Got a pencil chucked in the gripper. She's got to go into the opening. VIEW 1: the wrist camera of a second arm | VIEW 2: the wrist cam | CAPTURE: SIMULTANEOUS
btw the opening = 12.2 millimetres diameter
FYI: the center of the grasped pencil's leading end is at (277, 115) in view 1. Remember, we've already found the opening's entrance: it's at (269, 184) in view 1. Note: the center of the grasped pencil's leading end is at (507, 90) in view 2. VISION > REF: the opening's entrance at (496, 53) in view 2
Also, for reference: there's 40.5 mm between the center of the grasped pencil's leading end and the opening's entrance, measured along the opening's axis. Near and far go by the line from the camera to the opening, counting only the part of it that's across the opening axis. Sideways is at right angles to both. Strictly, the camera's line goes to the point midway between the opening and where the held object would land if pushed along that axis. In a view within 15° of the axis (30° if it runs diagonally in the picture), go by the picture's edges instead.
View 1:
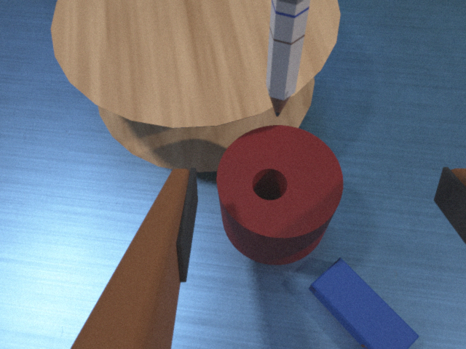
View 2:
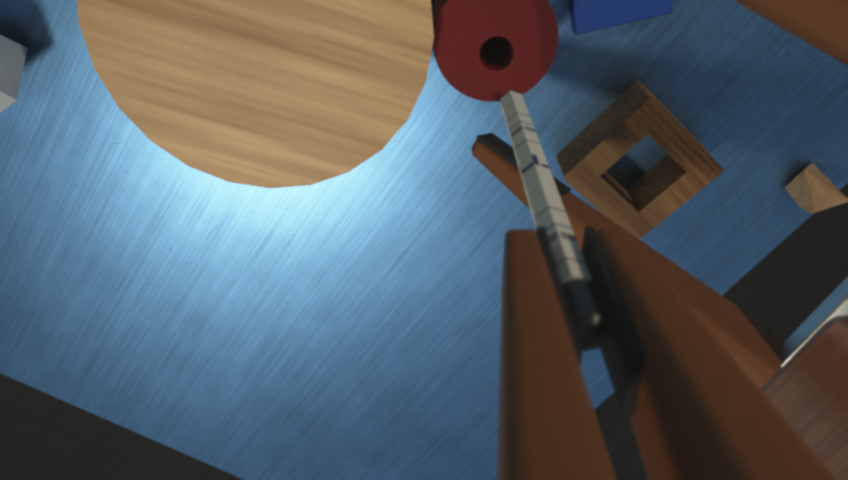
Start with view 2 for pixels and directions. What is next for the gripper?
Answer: It's lined up and straight, so slide it straight in.
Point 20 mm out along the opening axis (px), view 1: (272, 155)
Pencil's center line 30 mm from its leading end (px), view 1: (287, 26)
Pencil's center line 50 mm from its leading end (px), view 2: (529, 156)
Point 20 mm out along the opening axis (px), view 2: (501, 70)
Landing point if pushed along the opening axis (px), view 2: (496, 53)
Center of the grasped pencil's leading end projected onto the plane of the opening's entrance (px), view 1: (269, 183)
